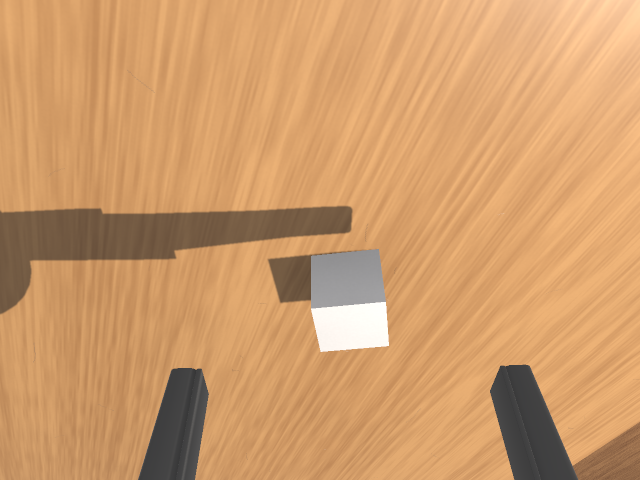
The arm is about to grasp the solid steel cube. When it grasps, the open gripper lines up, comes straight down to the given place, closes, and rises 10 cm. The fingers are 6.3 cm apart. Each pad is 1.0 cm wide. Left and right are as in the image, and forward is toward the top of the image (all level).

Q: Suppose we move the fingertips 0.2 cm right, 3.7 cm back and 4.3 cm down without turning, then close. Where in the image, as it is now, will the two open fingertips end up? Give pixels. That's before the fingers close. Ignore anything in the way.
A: [248, 325] and [441, 323]

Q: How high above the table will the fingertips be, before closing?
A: 1.3 cm

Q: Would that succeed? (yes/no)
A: yes

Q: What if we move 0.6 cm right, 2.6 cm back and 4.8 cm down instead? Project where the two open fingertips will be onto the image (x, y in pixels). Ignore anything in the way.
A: [258, 292] and [455, 290]
